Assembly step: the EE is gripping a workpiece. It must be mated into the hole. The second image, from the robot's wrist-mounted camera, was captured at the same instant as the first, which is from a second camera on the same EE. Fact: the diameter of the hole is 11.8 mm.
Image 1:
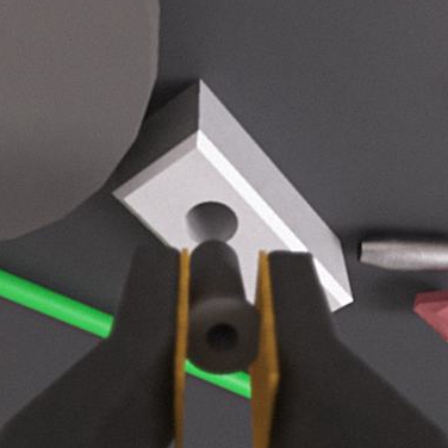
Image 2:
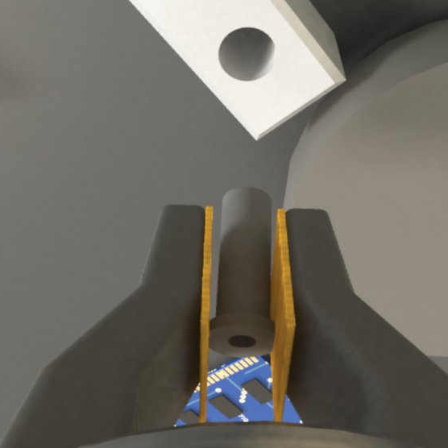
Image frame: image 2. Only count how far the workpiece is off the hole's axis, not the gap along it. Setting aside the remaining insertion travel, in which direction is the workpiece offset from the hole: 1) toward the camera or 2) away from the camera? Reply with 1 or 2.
2

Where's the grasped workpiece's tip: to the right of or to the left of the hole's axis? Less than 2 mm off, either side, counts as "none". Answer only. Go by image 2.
none

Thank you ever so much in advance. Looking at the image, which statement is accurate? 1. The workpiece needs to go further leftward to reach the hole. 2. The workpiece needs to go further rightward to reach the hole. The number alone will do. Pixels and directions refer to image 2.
2

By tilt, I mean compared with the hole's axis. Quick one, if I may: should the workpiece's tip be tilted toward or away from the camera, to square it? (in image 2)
Away

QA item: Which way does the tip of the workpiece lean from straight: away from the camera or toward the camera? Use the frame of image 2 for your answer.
The tip leans 16° toward the camera.

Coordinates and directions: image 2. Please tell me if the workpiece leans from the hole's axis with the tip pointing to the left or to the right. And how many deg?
3 deg right

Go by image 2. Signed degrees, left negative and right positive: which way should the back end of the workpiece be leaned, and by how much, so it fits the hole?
+3°
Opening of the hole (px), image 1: [211, 224]
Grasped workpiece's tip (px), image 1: [213, 264]
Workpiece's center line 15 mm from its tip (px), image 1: [217, 300]
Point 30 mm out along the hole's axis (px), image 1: [211, 318]
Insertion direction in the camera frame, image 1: [0.00, -0.63, 0.78]
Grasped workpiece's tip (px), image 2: [247, 201]
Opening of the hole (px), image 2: [247, 54]
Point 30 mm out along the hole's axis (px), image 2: [250, 132]
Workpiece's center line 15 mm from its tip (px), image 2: [244, 273]
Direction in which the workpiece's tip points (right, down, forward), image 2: [0.04, -0.82, 0.56]
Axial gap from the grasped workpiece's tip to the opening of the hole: 31.2 mm
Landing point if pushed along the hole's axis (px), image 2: [244, 114]
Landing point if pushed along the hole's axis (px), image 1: [212, 168]
